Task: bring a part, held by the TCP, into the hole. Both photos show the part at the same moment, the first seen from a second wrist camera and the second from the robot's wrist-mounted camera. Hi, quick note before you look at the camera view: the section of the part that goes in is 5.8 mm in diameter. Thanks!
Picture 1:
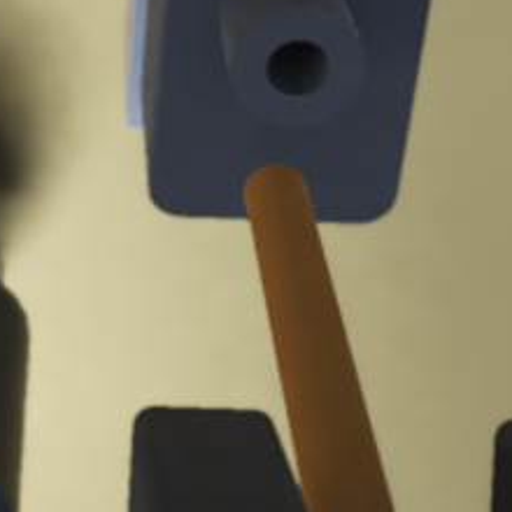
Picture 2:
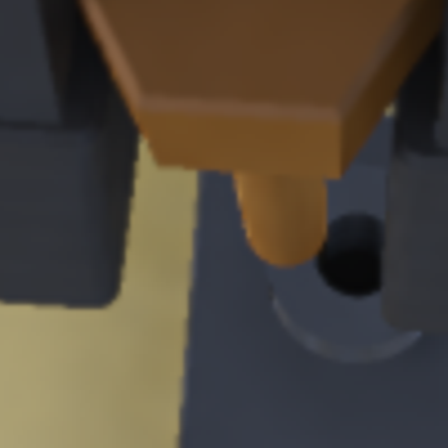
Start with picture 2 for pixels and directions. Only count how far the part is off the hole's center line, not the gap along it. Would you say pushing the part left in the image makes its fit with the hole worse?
Yes

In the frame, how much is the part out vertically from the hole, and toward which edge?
1.1 mm, toward the bottom edge
